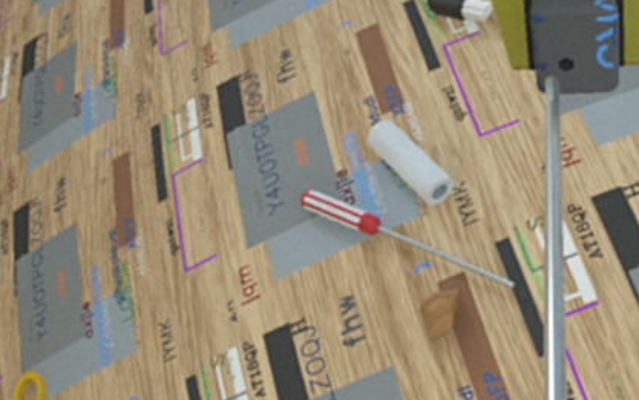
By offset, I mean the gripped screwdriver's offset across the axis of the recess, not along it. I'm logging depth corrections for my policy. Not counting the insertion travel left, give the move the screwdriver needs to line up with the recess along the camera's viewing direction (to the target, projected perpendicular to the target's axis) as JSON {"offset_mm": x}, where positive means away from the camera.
{"offset_mm": -1.6}
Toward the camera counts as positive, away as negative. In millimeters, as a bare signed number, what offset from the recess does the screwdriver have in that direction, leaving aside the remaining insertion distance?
-1.6
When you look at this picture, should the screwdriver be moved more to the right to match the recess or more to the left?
right
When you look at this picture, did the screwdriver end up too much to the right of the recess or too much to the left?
left
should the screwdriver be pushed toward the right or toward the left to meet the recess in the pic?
toward the right
